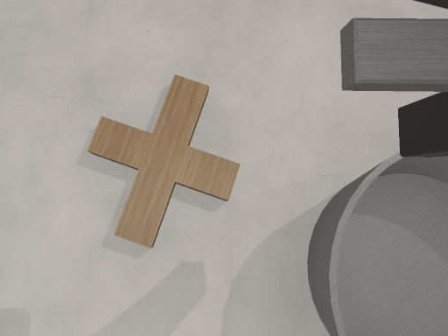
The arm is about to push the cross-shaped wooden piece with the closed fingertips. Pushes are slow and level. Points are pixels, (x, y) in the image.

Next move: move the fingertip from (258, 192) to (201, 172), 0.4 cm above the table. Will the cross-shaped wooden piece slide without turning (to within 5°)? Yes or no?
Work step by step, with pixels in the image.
In the image, it goes mostly left.
The center of mass is at (164, 158).
The push's line passes through the center of mass.
Pushing left, through the center of mass, slides it with almost no turn.
Answer: Yes
